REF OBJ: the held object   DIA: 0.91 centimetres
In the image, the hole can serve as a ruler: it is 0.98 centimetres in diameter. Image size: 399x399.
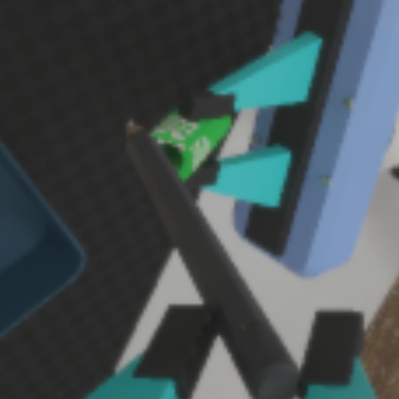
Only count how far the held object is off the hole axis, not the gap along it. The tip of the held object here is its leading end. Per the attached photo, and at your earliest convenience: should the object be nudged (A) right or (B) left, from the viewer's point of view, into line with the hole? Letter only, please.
A

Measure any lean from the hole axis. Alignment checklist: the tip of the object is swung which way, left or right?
left

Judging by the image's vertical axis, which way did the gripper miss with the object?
Up
